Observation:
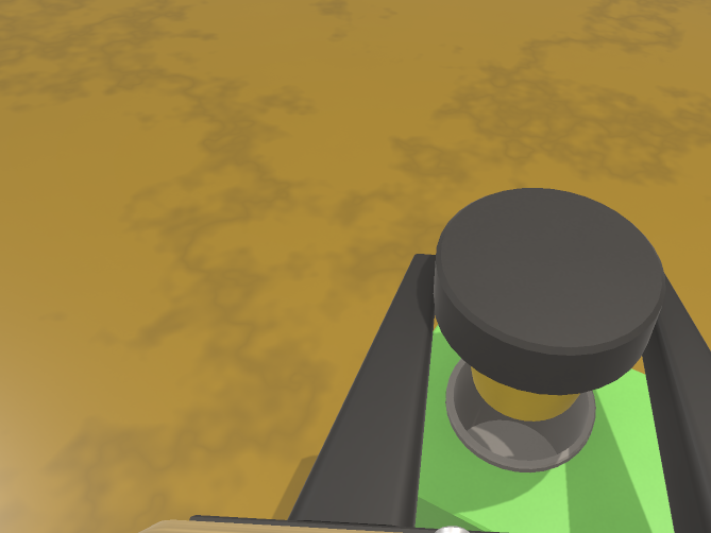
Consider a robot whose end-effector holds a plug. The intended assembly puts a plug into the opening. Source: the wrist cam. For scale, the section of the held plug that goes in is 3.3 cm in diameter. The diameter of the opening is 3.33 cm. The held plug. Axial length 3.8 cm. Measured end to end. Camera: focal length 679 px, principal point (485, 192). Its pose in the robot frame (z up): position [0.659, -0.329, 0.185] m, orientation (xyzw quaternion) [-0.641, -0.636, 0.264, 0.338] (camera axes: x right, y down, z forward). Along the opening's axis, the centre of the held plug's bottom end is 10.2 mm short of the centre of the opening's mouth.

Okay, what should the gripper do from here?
It's lined up and straight, so push it straight in.

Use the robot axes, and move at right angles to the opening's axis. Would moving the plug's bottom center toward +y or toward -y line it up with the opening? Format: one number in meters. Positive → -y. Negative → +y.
-0.0001

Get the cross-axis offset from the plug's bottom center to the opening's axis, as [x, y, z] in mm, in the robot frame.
[-0.1, 0.1, 0.0]

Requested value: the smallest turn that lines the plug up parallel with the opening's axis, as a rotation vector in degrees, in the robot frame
[0, 0, 0]

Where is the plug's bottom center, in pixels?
(526, 372)

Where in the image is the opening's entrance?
(521, 396)

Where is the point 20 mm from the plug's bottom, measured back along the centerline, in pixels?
(538, 316)

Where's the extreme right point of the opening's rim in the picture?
(588, 413)

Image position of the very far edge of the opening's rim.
(532, 344)

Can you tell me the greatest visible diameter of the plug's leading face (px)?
111 px

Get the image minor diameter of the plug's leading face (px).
90 px

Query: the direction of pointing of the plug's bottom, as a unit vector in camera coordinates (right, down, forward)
[-0.09, 0.77, 0.63]

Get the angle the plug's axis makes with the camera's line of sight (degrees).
37°

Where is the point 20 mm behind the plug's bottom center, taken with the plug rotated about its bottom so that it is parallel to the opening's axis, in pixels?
(538, 316)

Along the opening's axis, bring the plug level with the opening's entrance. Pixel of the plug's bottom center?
(521, 397)
